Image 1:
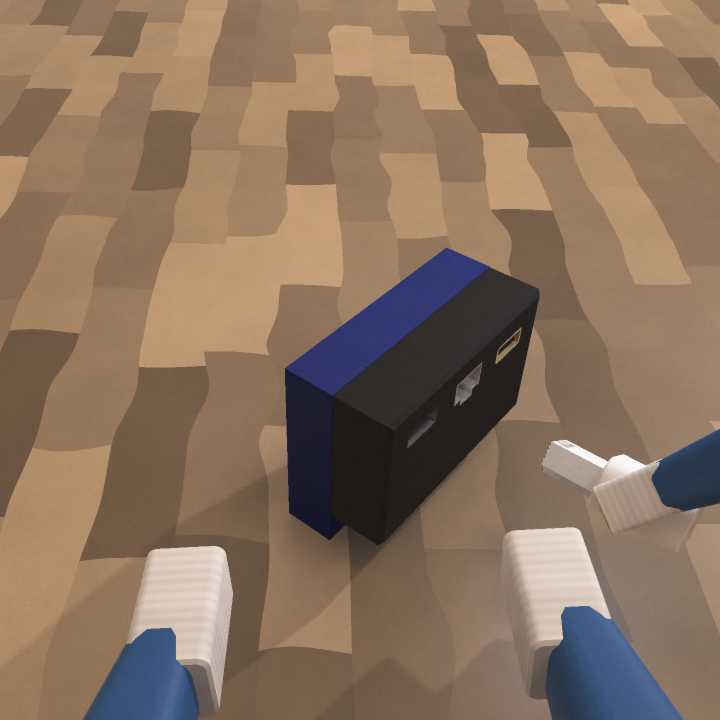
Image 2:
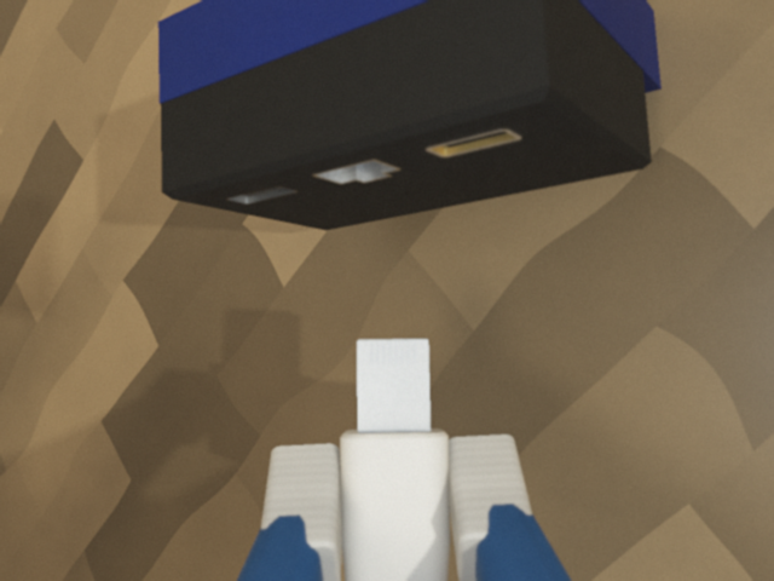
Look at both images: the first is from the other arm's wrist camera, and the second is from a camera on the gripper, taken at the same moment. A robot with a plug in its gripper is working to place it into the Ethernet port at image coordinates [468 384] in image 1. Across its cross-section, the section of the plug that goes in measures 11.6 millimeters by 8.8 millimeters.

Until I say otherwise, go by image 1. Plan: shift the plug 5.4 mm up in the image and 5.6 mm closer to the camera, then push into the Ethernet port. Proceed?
No. Tilt the plug's rear end 2° farther from the camera, pivoting on its tip. Roll it 35° counterclockwise, as seen from its rear end. Then make that move, and guide it straight in.
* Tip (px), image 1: (553, 451)
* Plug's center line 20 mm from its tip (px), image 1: (623, 489)
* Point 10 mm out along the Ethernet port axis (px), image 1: (499, 400)
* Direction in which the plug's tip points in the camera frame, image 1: [-0.77, -0.42, 0.48]
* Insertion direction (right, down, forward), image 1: [-0.79, -0.42, 0.45]
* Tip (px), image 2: (392, 340)
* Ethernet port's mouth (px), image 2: (356, 172)
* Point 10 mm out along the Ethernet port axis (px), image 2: (359, 232)
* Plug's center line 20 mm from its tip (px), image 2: (394, 462)
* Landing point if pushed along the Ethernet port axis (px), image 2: (384, 180)
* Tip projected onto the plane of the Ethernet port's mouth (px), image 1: (464, 404)
